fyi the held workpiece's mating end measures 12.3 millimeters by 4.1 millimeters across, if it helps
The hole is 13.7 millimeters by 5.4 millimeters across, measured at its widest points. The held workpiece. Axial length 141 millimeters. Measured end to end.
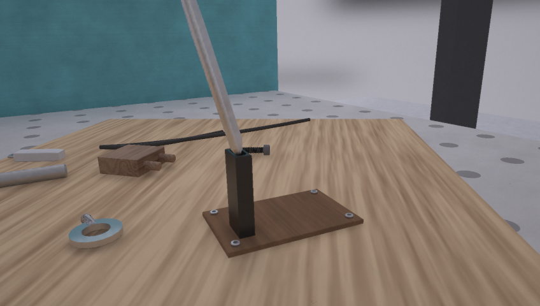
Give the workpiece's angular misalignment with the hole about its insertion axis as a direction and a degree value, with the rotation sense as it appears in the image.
clockwise 32 deg
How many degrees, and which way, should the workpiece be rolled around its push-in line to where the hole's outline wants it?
32° counterclockwise.
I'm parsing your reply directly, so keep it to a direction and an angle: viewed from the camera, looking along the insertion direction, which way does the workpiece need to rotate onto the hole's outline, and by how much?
counterclockwise 32°
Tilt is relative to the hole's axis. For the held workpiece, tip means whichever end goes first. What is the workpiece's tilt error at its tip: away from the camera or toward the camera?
The tip is off by 6° away from the camera.
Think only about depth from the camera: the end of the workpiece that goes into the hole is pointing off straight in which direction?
Away from the camera
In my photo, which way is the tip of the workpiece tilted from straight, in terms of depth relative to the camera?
Away from the camera
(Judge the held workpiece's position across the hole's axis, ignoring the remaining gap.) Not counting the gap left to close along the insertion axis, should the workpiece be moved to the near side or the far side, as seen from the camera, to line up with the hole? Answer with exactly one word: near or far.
far
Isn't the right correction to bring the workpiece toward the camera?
No
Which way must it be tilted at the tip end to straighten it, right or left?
left
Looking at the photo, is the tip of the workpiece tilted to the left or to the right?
To the right.
